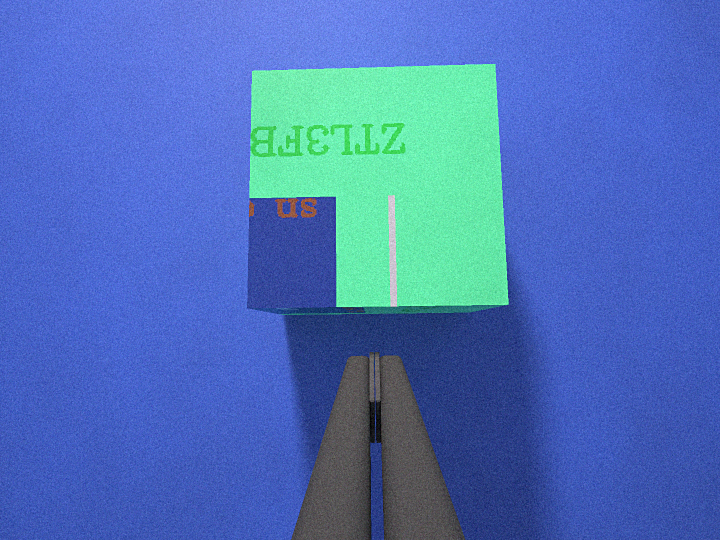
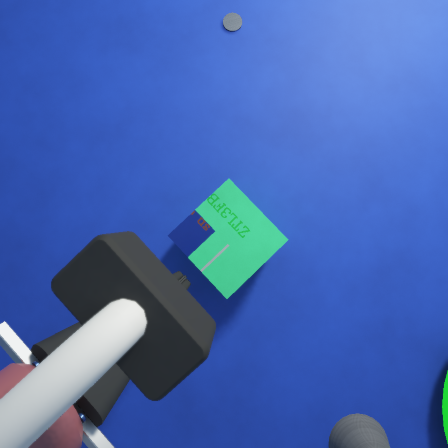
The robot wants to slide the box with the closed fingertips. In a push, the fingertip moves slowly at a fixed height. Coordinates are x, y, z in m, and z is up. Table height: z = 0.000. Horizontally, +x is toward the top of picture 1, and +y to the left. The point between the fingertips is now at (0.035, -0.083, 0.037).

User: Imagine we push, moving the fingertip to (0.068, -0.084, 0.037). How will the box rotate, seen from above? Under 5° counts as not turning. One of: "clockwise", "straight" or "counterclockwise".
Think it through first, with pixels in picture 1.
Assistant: The push goes from (374, 372) to (375, 264).
In picture 1, it goes mostly up.
The center of mass is at (374, 206). Projected to the push's height, it's at (374, 196).
The push's line passes through the center of mass.
Pushing up, through the center of mass, slides it with almost no turn.
Answer: straight
